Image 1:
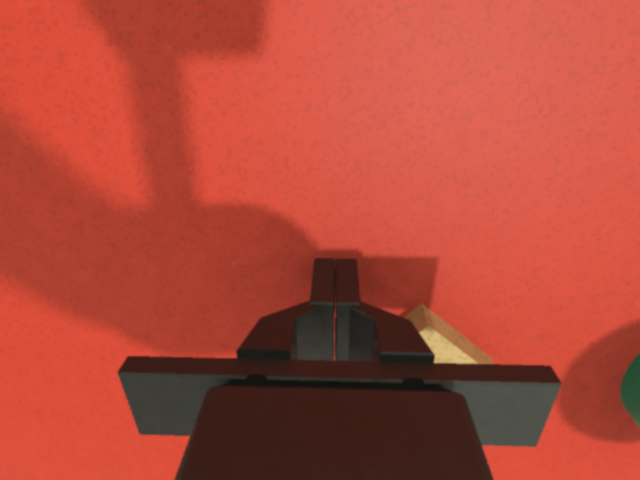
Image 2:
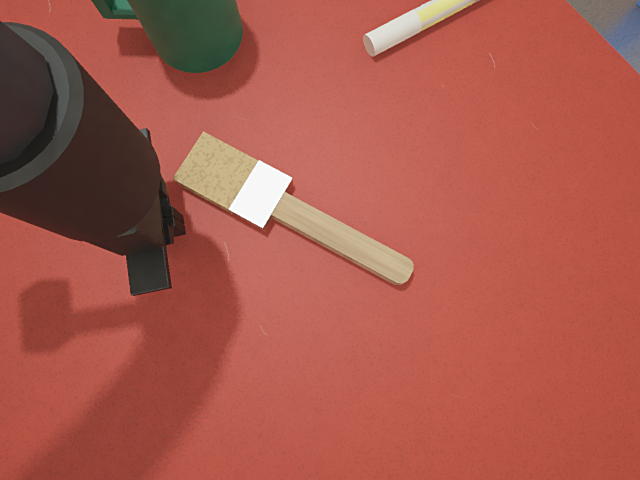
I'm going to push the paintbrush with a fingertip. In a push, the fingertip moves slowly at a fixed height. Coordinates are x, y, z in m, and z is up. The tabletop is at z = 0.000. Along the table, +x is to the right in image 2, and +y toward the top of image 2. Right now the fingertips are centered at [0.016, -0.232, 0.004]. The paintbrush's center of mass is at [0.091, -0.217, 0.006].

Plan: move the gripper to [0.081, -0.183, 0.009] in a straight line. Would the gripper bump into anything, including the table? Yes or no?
Yes
